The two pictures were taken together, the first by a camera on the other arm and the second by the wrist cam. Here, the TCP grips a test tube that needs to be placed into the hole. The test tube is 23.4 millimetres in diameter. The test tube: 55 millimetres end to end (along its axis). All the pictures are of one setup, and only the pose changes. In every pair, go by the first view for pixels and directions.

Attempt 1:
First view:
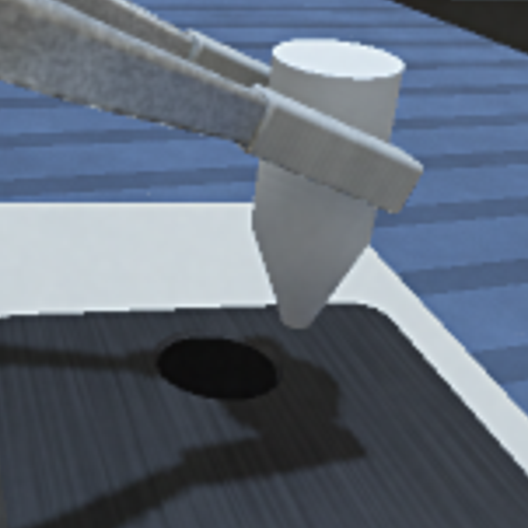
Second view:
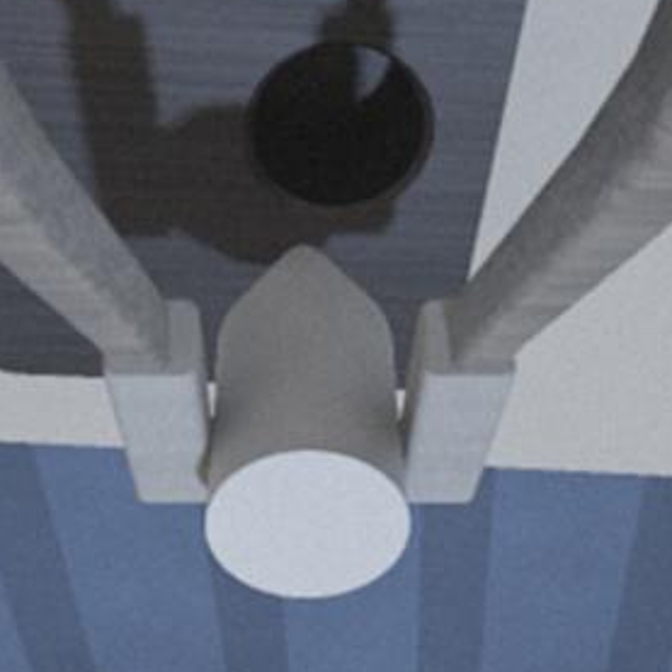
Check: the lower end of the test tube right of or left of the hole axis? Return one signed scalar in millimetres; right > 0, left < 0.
14.7

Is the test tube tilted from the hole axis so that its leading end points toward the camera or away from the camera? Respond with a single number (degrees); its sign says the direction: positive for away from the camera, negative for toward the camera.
2

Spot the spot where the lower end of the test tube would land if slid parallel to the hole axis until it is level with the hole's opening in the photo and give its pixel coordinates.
[287, 370]

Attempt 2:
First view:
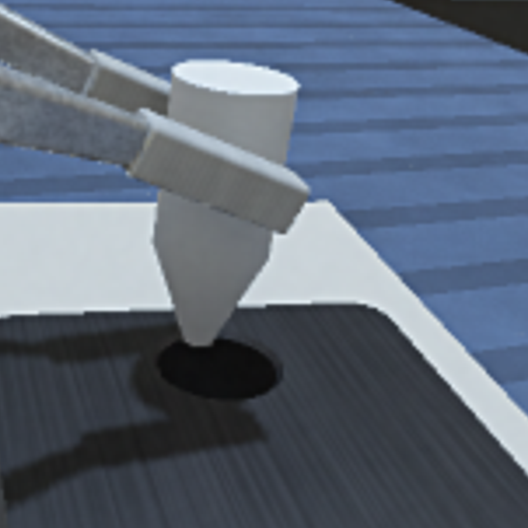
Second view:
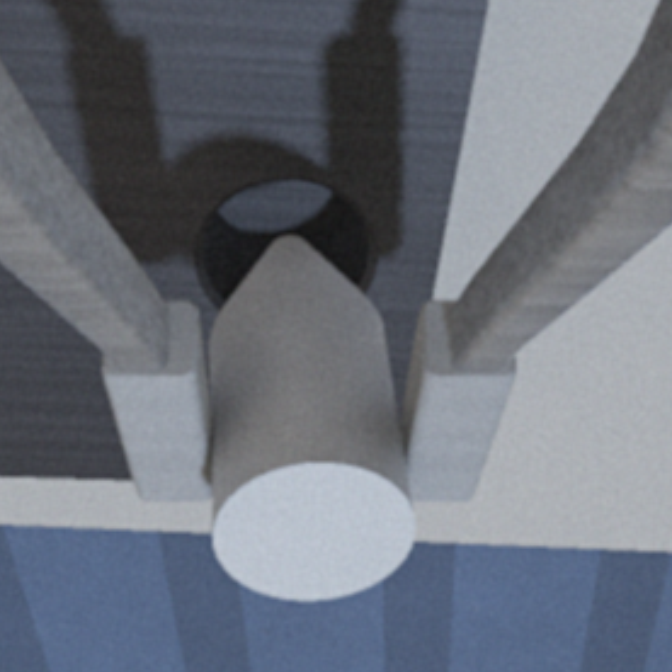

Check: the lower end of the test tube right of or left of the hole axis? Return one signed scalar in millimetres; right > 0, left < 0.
-4.8

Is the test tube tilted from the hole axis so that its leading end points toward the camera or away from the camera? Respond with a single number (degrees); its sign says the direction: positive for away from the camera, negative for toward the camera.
-2

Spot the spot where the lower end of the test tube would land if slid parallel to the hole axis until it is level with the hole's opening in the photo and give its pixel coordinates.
[194, 364]
